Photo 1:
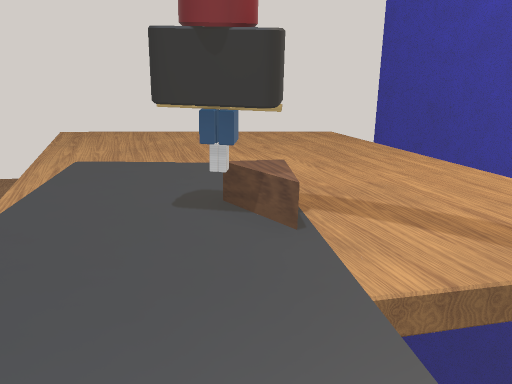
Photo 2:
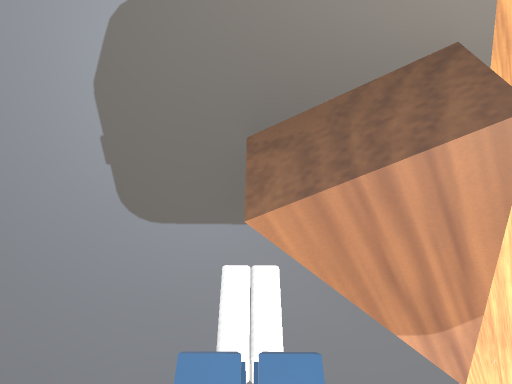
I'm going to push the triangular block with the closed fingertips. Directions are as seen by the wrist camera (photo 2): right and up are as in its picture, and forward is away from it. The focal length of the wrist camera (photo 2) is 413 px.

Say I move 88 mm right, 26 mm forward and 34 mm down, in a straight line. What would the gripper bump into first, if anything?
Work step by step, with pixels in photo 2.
Path of the gripper's tip: (250, 278) to (500, 358)
Height above the table: 36 mm to 36 mm
After 19 mm, a finger hits the triangular block at (341, 294).
Answer: The triangular block

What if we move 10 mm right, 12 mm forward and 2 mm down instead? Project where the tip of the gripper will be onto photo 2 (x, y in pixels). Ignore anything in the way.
(282, 278)

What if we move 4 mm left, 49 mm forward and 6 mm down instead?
(241, 268)

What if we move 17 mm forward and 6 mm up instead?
(250, 250)

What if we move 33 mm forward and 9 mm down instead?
(251, 283)

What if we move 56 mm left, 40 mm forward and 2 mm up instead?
(106, 250)

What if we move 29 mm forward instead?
(251, 262)
